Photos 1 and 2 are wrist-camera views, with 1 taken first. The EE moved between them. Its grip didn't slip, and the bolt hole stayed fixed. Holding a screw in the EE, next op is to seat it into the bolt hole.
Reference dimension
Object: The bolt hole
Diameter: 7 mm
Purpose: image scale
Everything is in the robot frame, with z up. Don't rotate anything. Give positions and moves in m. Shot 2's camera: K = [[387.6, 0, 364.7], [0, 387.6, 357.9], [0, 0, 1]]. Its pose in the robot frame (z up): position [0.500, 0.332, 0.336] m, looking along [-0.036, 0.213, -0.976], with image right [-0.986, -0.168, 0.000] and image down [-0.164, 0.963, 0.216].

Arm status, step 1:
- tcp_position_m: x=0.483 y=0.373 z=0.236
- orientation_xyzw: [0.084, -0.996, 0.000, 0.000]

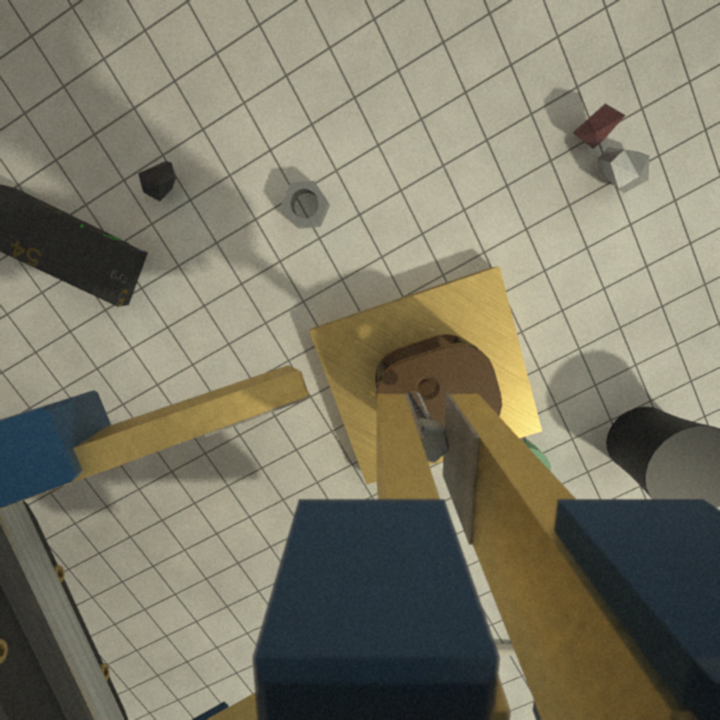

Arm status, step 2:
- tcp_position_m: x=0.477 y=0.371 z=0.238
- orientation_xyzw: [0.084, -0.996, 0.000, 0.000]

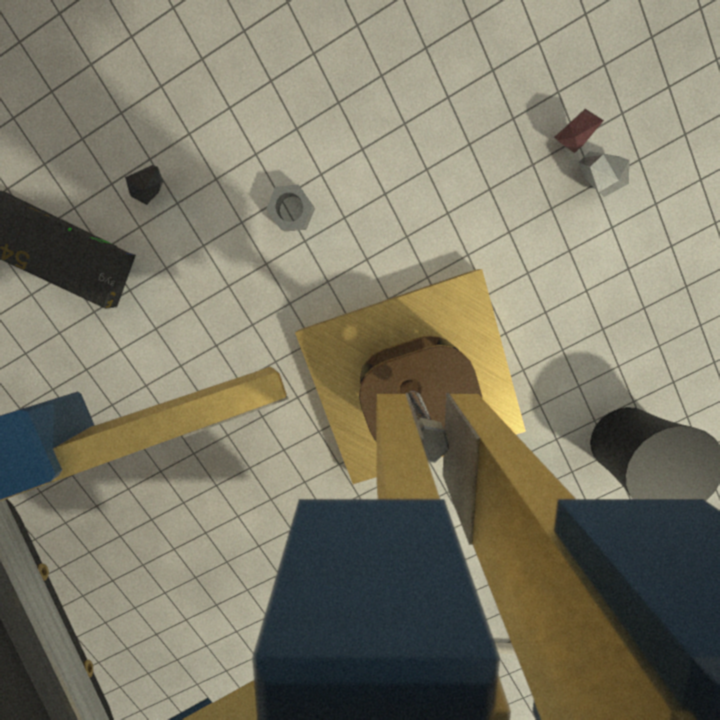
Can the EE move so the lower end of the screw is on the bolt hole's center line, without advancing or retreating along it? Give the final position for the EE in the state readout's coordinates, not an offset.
x=0.477 y=0.370 z=0.238
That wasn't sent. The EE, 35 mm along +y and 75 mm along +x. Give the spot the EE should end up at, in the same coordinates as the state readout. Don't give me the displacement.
x=0.552 y=0.406 z=0.238
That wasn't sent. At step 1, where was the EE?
x=0.483 y=0.373 z=0.236
